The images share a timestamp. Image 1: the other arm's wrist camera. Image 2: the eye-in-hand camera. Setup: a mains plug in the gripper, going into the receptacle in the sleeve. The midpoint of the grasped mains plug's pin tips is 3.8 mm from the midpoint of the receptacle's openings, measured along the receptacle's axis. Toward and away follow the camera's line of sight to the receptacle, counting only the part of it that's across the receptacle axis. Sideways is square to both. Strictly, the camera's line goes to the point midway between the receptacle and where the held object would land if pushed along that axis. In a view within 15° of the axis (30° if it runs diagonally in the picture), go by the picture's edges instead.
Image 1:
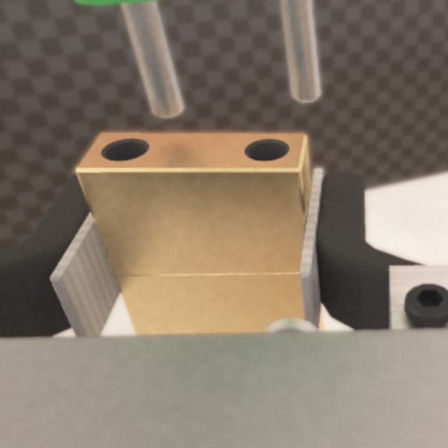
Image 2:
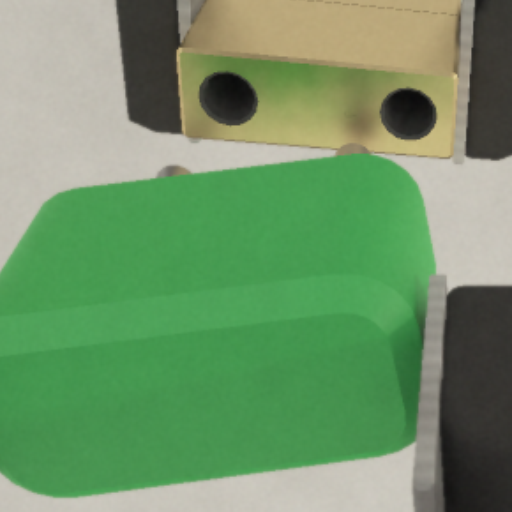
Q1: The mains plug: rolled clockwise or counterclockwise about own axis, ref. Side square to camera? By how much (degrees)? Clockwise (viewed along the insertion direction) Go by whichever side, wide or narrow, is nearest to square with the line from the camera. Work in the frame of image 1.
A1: clockwise, 2°

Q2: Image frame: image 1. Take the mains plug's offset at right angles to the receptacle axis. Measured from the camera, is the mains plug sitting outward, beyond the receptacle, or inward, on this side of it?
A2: Outward

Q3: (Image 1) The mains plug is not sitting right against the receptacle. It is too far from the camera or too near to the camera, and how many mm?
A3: Too far from the camera, by 4.6 mm.

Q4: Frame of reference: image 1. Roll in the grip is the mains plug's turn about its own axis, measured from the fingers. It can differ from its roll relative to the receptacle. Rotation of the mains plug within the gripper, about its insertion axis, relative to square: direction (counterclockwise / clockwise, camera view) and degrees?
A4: counterclockwise, 7°

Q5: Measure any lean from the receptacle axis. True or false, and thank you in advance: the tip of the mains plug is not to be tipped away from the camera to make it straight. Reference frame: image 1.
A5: True

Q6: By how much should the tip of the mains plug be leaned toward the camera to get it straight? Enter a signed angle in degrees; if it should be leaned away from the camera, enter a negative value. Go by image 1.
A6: 2°

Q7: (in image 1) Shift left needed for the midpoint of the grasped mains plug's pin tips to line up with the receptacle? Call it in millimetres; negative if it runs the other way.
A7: 6.7

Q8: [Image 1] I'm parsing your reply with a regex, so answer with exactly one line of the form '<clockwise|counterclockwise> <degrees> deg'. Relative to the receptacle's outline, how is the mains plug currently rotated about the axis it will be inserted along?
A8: counterclockwise 12 deg

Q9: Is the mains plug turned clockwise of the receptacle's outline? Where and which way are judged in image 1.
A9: No.
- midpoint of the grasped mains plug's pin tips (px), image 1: (239, 104)
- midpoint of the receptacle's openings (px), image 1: (196, 149)
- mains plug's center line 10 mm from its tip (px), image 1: (226, 36)
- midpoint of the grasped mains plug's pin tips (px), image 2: (266, 171)
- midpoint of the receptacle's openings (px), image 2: (319, 106)
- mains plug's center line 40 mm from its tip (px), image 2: (204, 374)
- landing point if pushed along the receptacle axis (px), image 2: (271, 155)
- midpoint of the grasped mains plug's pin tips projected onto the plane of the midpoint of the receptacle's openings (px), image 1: (243, 127)
